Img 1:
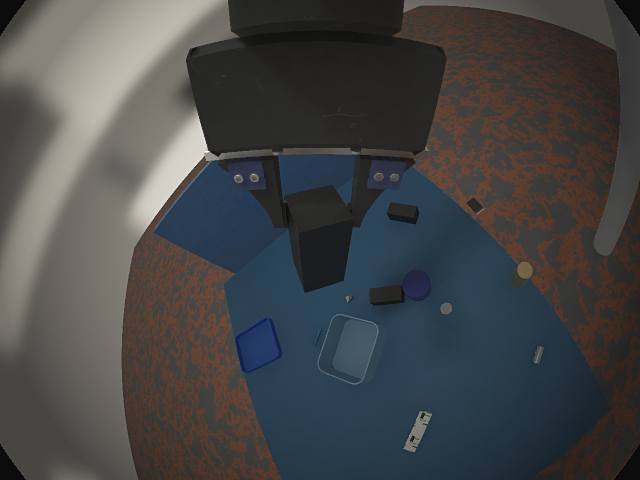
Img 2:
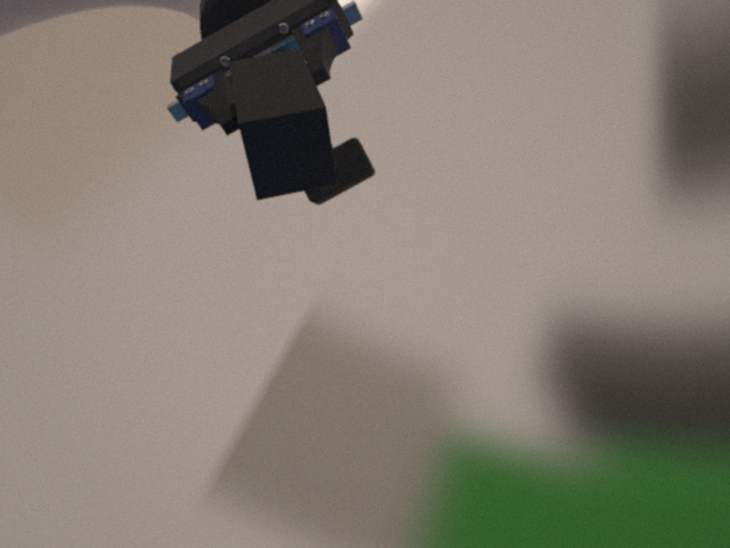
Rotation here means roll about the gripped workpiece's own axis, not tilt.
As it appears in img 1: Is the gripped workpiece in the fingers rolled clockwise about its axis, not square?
No
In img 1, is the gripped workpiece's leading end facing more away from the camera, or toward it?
Away
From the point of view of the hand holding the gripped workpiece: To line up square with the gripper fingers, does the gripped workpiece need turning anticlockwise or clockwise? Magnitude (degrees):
Clockwise, 19°
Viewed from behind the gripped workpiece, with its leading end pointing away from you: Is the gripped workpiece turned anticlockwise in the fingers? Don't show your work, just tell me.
Yes
